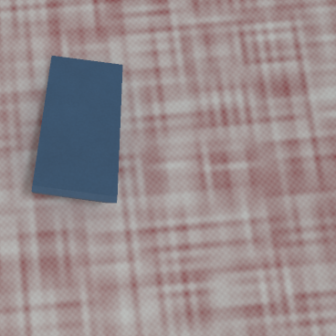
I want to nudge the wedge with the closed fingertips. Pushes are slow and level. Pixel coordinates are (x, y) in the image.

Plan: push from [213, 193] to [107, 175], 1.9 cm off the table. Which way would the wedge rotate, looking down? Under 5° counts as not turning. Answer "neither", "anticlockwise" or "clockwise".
clockwise
